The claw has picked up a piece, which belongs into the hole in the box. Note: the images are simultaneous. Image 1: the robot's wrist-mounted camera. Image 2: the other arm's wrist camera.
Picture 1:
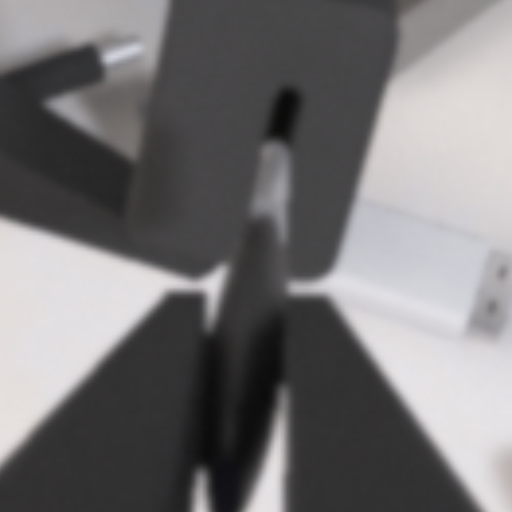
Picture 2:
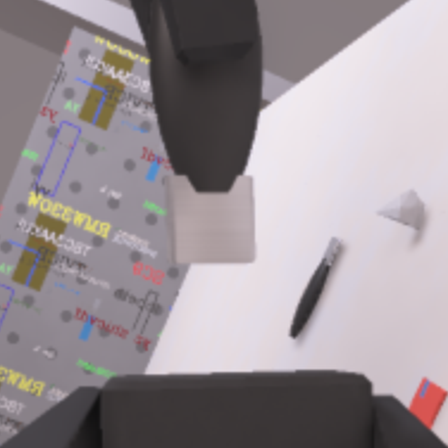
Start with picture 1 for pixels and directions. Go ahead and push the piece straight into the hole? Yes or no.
No. Roll the piece 12 degrees clockwise, as seen from its back end. Shift the piece 2 mm to the far side. Then push it straight in.

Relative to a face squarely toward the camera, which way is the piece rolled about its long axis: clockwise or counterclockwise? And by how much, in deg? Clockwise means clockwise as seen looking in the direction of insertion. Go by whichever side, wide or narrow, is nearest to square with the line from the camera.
Counterclockwise, 8 degrees

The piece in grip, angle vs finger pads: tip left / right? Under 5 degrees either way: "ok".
ok

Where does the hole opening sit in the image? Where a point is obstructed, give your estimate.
(277, 142)

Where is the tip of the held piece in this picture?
(274, 197)

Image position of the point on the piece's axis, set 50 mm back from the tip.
(234, 436)

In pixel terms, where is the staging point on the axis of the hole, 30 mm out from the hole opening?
(264, 252)

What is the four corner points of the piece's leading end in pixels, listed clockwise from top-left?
(263, 142), (286, 143), (285, 249), (263, 248)

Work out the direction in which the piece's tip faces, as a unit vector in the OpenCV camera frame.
[0.19, -0.43, 0.88]

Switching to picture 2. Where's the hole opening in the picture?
(226, 374)

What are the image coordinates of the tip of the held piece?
(212, 263)

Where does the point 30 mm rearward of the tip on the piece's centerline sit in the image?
(207, 91)

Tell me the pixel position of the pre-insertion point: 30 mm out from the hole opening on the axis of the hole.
(221, 202)

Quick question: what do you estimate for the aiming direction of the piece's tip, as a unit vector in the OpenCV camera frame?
[0.03, 1.00, 0.02]

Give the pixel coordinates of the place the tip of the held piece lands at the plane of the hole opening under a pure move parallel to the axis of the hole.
(215, 374)

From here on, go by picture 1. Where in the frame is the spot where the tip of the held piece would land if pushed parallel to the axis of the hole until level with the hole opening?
(282, 130)
